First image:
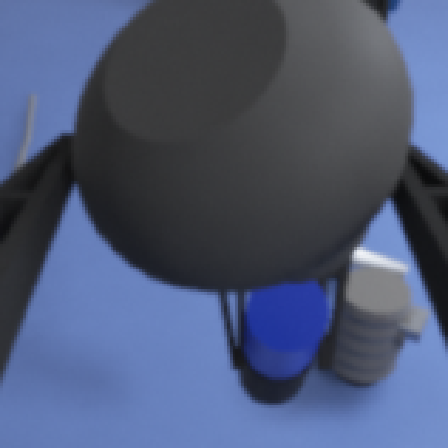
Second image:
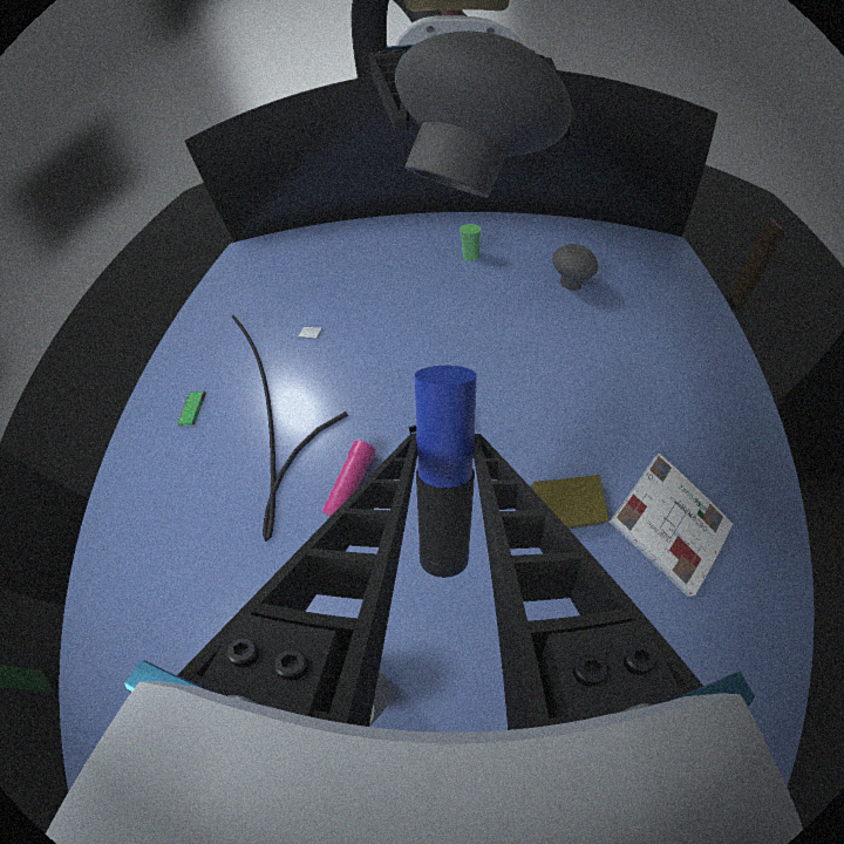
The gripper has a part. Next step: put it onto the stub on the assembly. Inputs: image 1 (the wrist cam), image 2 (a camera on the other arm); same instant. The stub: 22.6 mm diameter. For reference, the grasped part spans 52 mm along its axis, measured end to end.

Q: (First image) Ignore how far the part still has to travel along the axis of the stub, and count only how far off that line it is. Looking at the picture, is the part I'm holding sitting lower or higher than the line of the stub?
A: higher
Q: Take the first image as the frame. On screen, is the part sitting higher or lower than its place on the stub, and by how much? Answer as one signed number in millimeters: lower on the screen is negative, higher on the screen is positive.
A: +2 mm
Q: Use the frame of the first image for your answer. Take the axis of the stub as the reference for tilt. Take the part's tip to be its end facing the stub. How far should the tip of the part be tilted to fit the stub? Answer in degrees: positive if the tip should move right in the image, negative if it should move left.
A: -21°
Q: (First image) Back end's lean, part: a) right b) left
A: b
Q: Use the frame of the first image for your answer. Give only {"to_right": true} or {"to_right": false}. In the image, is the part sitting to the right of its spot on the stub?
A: {"to_right": false}
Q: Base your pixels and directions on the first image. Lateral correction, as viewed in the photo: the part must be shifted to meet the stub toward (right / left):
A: Right
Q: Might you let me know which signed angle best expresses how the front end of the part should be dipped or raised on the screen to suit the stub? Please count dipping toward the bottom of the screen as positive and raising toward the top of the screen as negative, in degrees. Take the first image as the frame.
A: -8°
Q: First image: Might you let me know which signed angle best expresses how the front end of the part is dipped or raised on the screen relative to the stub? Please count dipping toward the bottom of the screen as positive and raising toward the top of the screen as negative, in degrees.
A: +8°
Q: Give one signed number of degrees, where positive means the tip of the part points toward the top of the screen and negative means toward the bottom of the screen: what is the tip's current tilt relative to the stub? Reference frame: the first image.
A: -8
